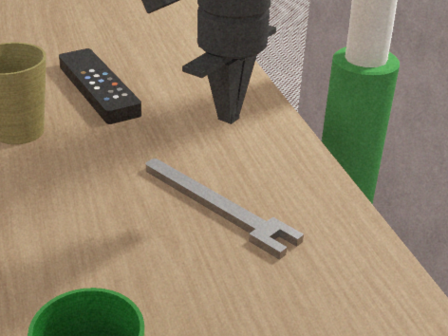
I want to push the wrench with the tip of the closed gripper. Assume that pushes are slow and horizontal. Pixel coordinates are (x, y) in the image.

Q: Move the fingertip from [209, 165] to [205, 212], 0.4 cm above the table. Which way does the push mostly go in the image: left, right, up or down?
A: down

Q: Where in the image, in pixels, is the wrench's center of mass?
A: [221, 206]

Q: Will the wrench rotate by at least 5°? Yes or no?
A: Yes
